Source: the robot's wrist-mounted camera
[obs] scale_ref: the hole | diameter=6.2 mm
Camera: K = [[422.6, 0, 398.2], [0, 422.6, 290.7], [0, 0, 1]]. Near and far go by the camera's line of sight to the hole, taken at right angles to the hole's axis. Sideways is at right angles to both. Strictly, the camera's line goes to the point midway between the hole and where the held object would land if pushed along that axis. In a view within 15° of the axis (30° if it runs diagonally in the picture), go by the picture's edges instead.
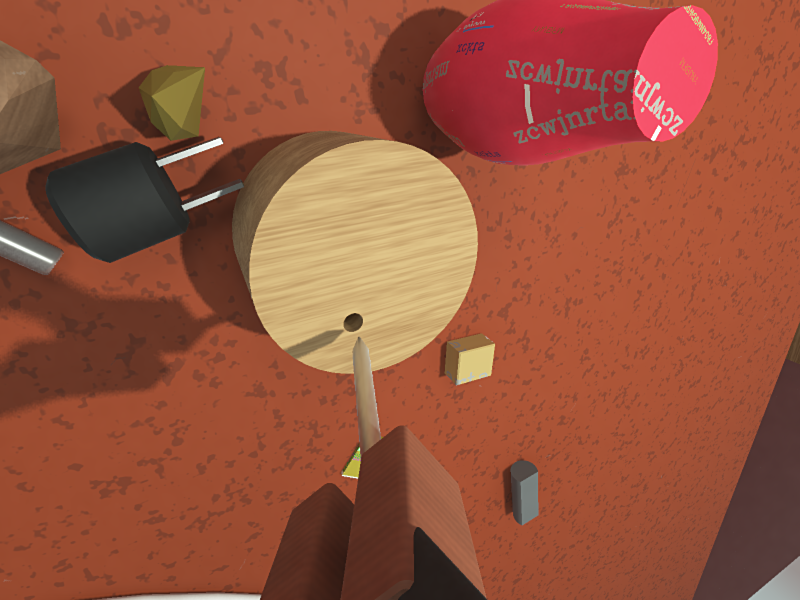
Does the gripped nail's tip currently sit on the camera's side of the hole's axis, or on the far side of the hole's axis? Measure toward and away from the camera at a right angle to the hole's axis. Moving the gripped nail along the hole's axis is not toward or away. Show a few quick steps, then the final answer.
Tip at (359, 337), hole at (353, 322)
Gap along the axis ≈ 7.0 mm
Pushed straight in, it lands at (350, 326)
Its miss has a component of 1.7 px away from the camera
Scale that way ≈ 2.81 px/mm
Offset = 1.7 / 2.81 = 0.6 mm
Answer: Far side

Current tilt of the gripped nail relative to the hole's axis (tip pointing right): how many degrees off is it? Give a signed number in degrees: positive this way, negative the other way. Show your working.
Tip at (359, 337)
30 mm back along its center line: (367, 412)
If it were straight, that would be at (405, 398)
The difference has a component of 38.8 px left
At about 4.54 px/mm, that's 38.8 / 4.54 = 8.5 mm
Its tail end leans asin(8.5 / 30) = 16° that way, so its tip points right
Answer: 16
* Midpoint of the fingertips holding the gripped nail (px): (374, 499)
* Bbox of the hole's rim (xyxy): [343, 313, 363, 332]
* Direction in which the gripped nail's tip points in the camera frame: [-0.14, -0.46, 0.88]
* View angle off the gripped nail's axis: 34°
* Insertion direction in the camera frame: [-0.43, -0.37, 0.83]
